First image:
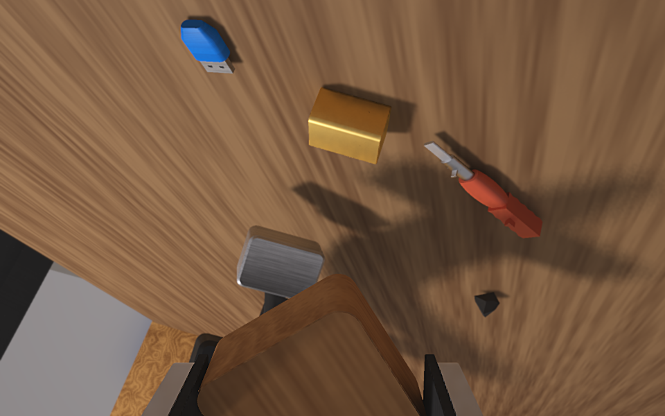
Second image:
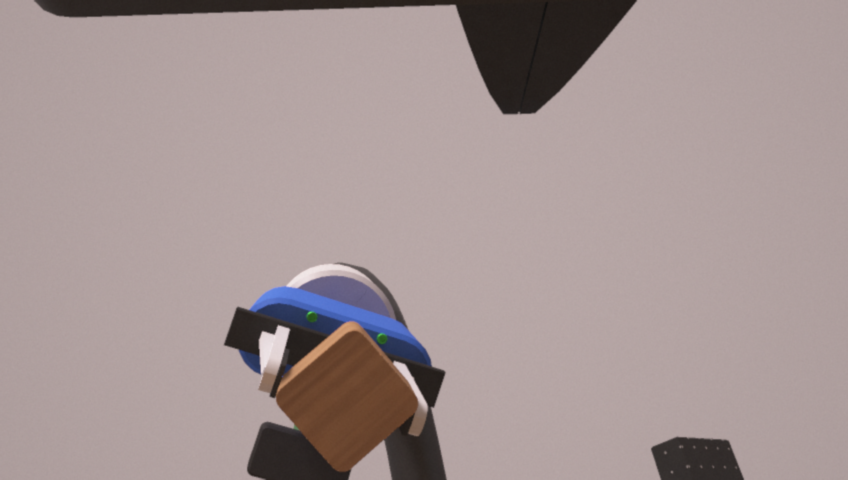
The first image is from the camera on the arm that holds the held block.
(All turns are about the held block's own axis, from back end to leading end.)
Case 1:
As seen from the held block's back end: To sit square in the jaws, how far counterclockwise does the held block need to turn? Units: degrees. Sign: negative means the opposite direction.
-31
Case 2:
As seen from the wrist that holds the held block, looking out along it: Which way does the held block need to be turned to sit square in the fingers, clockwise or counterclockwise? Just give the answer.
clockwise
